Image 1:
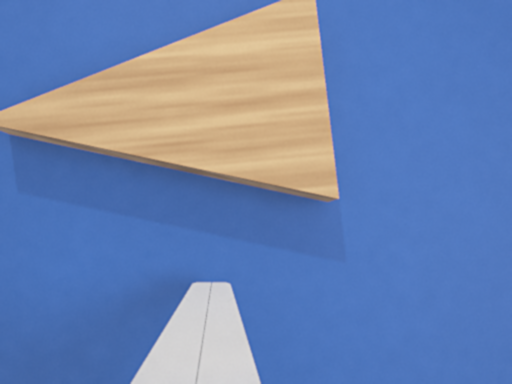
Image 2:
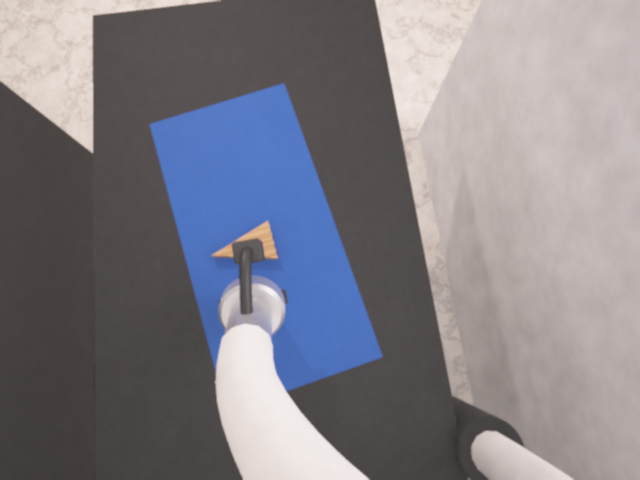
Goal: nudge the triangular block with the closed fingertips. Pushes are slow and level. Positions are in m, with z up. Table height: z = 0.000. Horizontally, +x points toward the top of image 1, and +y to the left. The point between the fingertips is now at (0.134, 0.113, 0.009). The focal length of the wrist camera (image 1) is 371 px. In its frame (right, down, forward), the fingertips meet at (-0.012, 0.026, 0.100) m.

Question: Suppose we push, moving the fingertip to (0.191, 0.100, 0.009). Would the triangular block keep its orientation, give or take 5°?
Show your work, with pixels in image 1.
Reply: The push goes from (212, 288) to (260, 83).
In image 1, it goes mostly up.
The center of mass is at (213, 108).
The push's line passes right of the center of mass.
Pushing up, right of the center of mass, turns it counterclockwise.
Answer: No.
